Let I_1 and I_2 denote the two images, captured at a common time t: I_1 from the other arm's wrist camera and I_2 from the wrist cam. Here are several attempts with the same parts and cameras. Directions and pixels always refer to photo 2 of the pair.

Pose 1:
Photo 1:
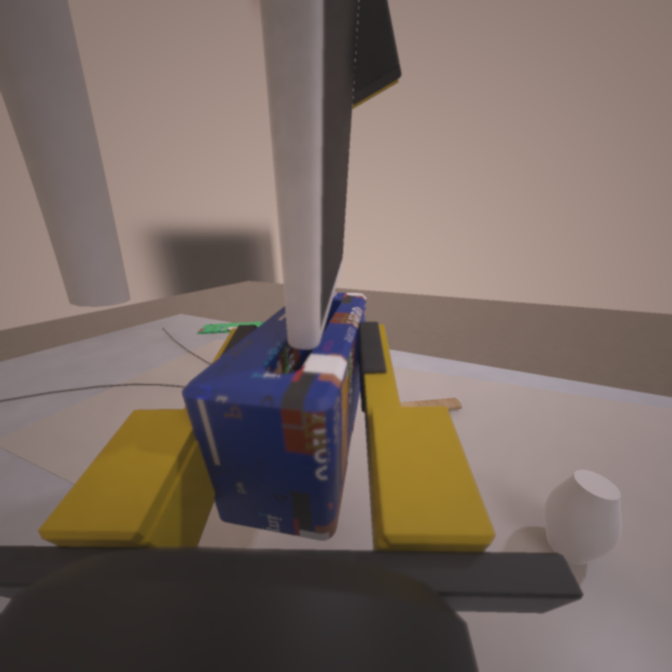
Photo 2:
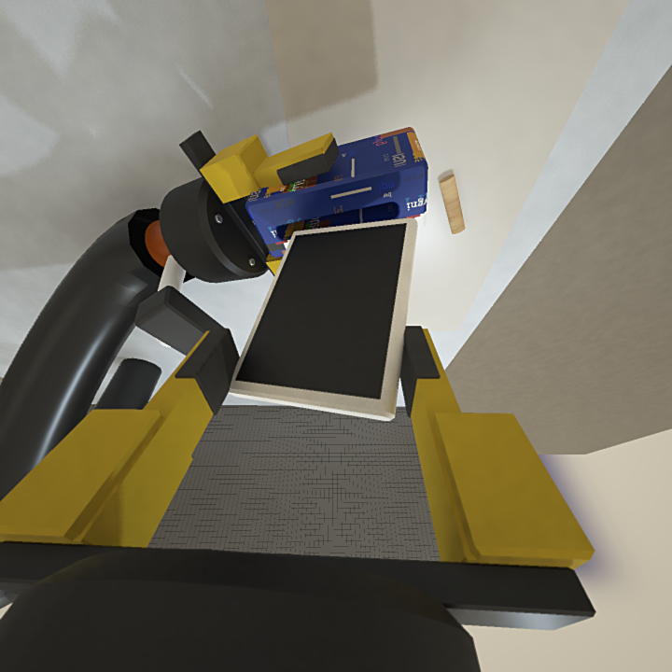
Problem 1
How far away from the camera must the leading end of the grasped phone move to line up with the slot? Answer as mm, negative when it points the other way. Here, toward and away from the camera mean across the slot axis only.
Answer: +1

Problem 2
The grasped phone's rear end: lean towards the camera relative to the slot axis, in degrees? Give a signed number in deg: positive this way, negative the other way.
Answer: -9

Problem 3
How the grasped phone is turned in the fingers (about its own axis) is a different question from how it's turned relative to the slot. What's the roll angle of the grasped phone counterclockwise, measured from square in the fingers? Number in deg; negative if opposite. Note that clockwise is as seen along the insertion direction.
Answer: +14
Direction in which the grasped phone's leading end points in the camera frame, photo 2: [0.22, -0.87, 0.44]

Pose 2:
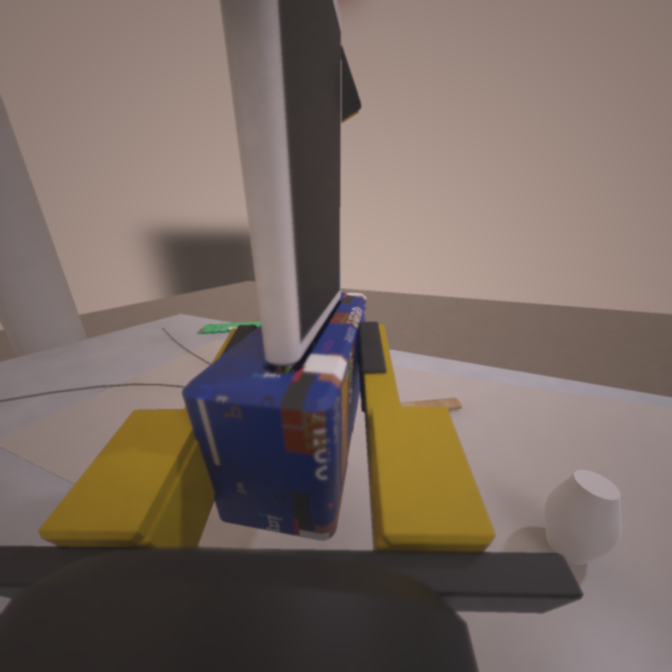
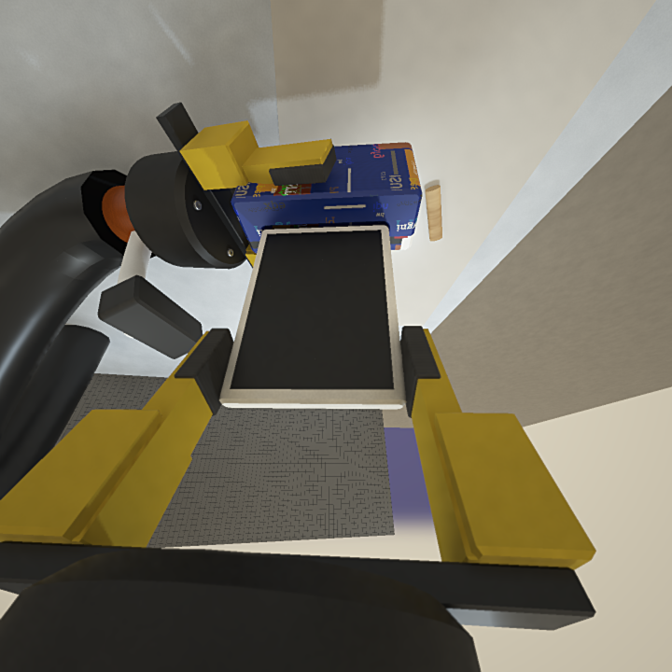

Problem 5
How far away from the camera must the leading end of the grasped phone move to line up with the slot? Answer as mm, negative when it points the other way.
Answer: 0

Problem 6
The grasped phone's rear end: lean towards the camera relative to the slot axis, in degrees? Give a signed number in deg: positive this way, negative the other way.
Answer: 0

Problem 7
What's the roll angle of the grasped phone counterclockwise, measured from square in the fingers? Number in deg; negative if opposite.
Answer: 0
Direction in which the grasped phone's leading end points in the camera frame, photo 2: [0.02, -0.87, 0.49]

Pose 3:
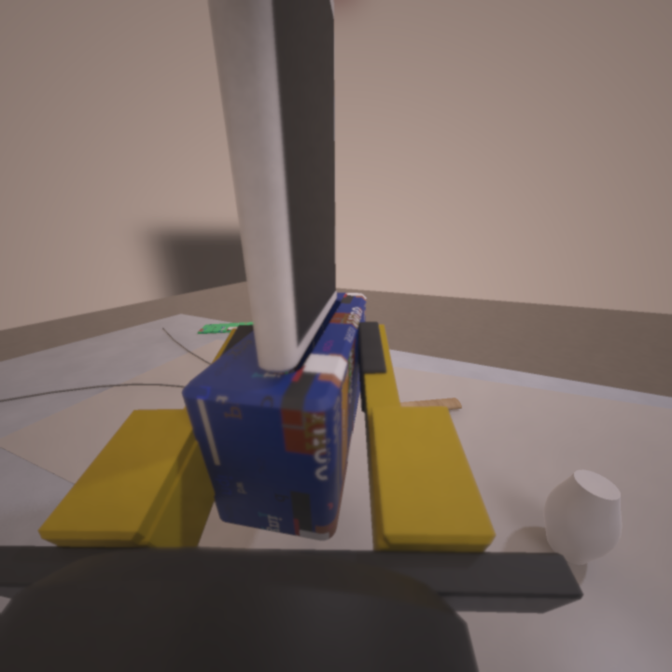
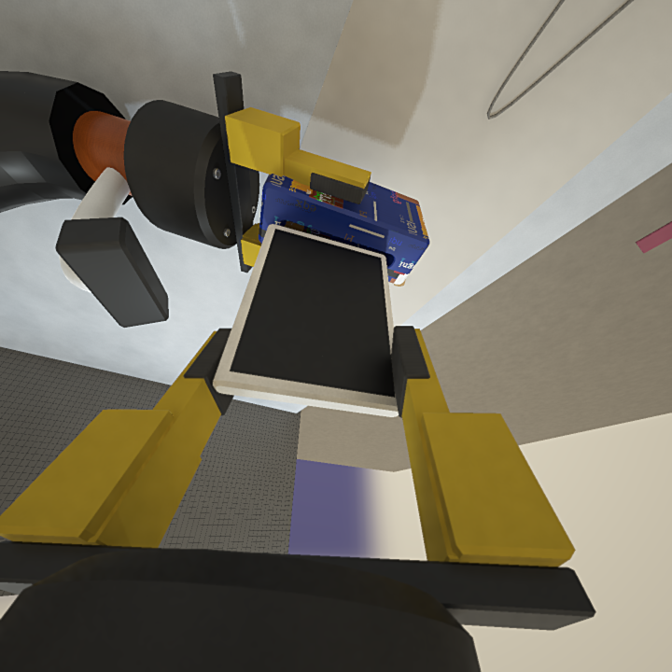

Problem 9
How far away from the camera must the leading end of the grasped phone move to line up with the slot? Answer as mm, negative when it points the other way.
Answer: +1

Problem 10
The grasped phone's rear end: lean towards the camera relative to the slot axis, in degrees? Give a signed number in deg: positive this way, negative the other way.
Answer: 0

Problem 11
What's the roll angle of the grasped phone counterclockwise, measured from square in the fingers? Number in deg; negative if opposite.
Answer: -20
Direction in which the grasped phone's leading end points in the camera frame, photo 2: [0.03, -0.81, 0.59]

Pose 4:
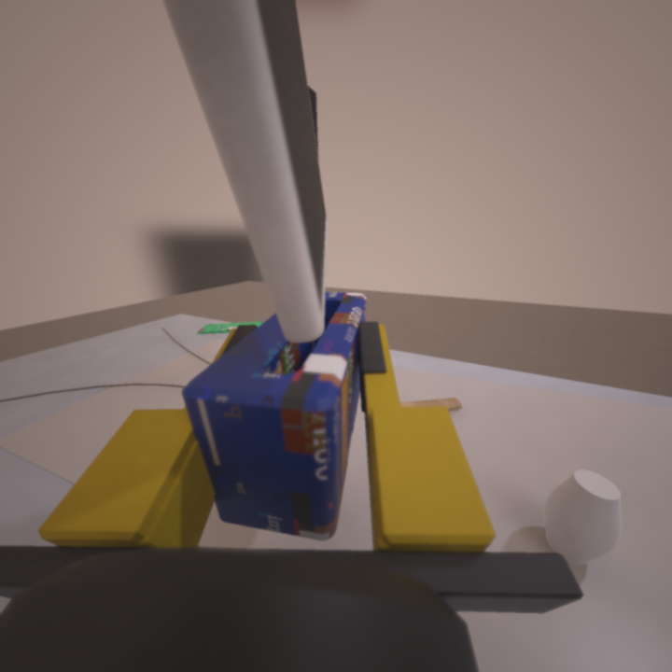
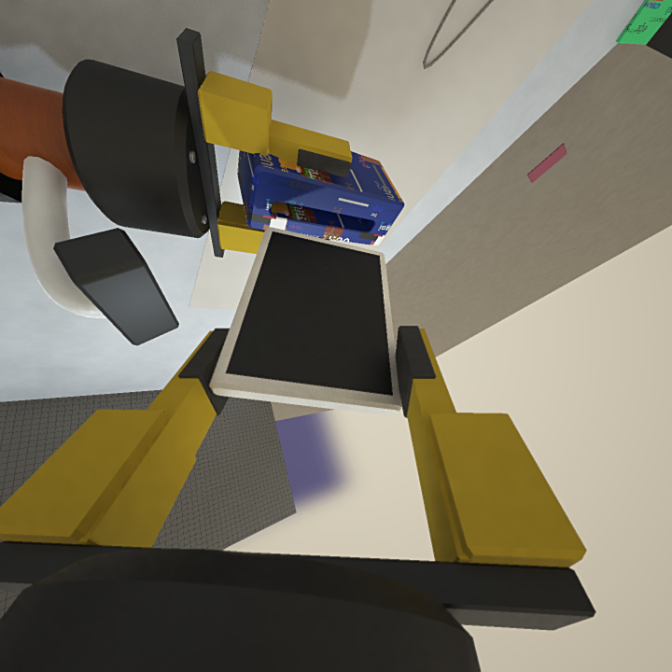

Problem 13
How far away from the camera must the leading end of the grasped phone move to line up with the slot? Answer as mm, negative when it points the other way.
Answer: +2

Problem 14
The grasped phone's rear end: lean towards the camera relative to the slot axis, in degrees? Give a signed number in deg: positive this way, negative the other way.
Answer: +16

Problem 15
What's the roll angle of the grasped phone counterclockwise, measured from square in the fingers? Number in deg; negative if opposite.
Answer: -17
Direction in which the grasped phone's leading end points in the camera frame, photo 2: [0.03, -0.81, 0.59]

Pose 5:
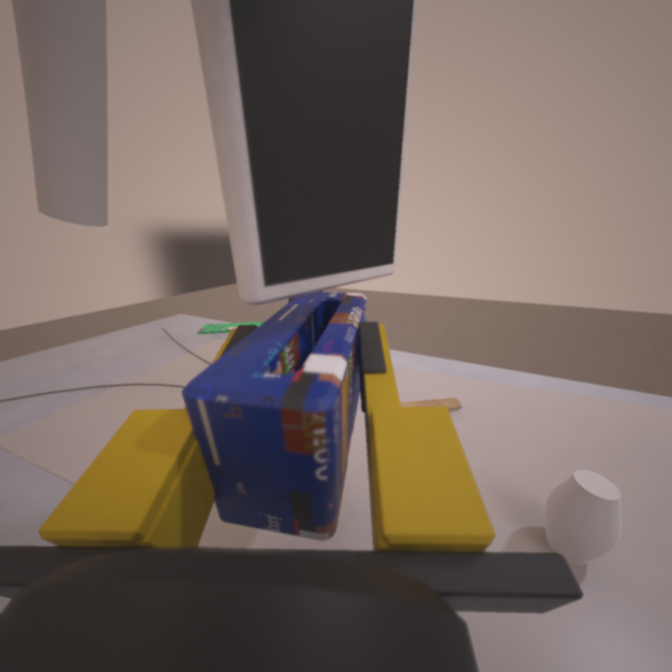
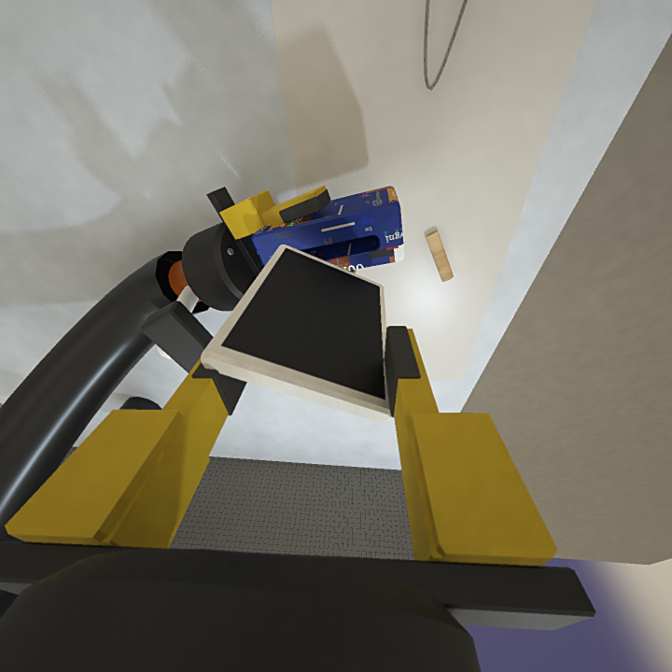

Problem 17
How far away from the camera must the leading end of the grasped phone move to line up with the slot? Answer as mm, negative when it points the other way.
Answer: -4

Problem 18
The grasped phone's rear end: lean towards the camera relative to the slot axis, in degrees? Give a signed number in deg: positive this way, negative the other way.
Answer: 0

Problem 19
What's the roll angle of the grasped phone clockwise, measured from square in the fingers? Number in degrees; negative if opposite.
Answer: +24
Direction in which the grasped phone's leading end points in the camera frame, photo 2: [0.09, -0.64, 0.76]
